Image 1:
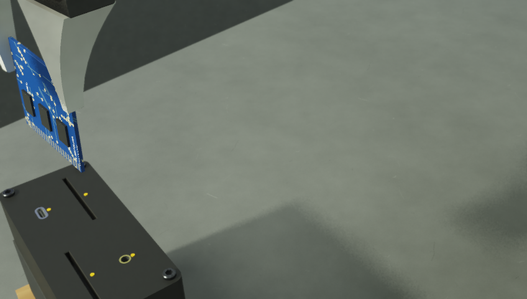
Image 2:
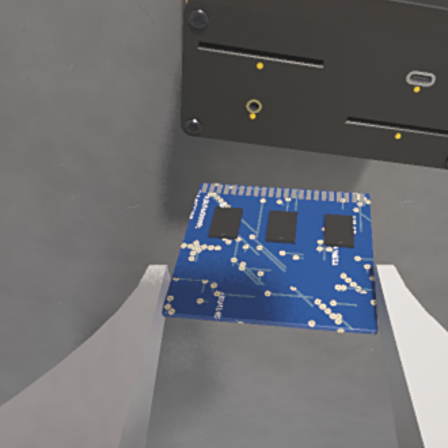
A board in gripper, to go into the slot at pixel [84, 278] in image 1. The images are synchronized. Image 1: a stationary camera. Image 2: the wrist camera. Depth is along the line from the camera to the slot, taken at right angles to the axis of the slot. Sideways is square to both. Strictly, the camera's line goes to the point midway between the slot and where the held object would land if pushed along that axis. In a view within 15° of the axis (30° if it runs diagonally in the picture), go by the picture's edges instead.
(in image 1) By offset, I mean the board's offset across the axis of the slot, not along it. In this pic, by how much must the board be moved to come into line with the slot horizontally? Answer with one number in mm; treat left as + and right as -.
+4 mm

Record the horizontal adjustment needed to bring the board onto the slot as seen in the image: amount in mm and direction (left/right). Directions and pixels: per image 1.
4 mm left

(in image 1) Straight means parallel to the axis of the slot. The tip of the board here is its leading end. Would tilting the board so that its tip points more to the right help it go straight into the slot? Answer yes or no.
yes

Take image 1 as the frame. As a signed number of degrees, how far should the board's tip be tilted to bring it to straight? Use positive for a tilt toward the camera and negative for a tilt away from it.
+5°

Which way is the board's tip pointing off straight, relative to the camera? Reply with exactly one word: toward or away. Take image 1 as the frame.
away

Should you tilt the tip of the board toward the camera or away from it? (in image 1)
toward

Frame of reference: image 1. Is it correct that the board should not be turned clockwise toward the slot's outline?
No

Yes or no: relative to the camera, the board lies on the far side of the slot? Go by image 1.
Yes

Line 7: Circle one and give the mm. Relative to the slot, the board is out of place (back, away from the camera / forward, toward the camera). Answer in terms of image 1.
Back, away from the camera, 9 mm
